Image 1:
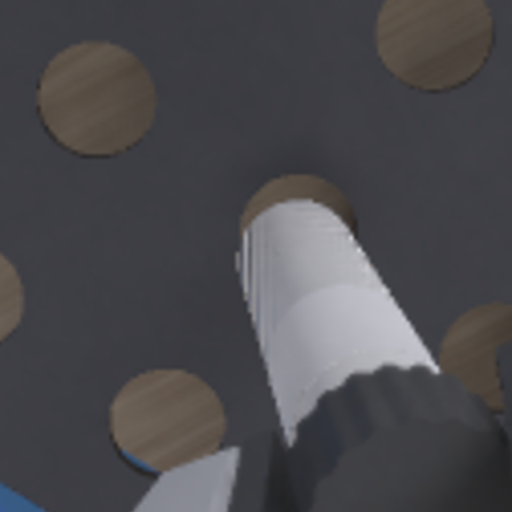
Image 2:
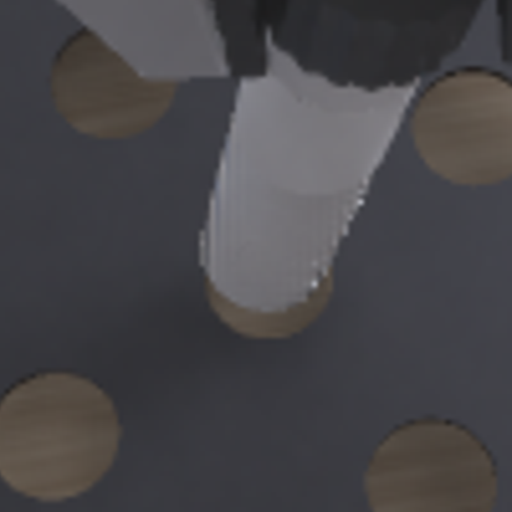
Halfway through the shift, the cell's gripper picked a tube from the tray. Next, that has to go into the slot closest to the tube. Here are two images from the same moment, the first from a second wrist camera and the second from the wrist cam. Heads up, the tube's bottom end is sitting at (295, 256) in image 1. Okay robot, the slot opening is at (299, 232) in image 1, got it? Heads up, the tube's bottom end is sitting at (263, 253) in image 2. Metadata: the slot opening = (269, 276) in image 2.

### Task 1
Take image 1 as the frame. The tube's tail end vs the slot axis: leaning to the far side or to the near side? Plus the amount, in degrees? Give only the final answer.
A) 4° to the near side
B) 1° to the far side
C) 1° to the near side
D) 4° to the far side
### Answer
A

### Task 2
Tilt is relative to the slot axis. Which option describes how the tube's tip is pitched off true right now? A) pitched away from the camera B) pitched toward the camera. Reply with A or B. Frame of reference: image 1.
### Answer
A

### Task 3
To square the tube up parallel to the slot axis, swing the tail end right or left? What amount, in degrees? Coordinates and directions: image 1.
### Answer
left, 7°

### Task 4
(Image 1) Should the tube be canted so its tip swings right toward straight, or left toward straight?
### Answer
Right
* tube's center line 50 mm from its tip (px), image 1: (378, 436)
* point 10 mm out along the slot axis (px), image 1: (297, 261)
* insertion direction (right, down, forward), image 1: [-0.03, -0.11, 0.99]
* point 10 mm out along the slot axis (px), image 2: (265, 245)
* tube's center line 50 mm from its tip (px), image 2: (346, 29)
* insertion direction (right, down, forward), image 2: [-0.04, 0.23, 0.97]
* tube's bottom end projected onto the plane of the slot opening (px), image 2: (266, 276)
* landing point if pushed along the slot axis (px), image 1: (297, 233)
